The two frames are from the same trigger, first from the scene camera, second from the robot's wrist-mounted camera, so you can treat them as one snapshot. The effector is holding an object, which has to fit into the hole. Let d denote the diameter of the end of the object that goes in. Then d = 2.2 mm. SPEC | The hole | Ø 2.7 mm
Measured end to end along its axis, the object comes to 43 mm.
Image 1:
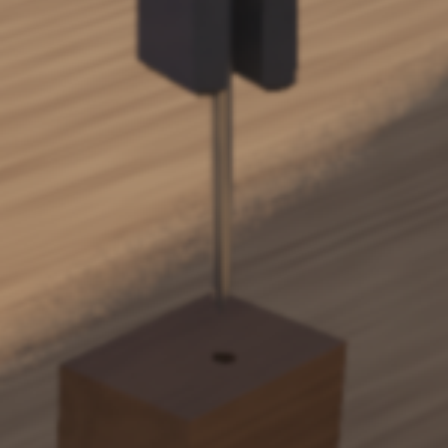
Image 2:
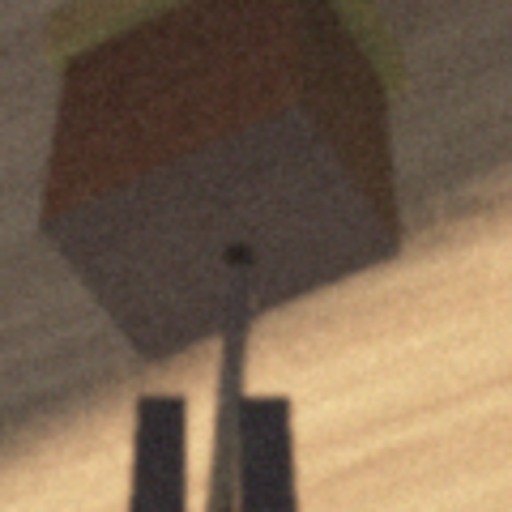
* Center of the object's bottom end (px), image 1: x=220, y=313
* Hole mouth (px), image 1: x=224, y=357
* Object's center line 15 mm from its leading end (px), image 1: x=221, y=177
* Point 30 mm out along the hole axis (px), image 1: x=239, y=79
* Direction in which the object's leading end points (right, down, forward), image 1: [0.02, 0.82, 0.57]
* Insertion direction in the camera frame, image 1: [-0.03, 0.83, 0.56]
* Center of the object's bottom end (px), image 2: x=242, y=260
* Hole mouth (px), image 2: x=239, y=255
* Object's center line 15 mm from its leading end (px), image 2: x=231, y=389
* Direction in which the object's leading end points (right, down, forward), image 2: [0.07, -0.44, 0.90]
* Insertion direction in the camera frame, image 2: [0.02, -0.44, 0.90]
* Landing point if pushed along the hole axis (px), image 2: x=243, y=230
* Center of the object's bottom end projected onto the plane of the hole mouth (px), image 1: x=218, y=346
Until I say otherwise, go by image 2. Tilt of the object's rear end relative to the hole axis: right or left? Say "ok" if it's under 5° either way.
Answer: ok
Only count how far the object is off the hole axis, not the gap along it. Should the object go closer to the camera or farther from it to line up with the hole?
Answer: Farther
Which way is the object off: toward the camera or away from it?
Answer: Toward the camera, 3 mm.
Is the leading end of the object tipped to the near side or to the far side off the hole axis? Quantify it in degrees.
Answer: 0°
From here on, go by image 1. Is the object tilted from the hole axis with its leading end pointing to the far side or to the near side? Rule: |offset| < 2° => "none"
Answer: none
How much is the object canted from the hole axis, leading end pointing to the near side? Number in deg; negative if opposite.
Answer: -1
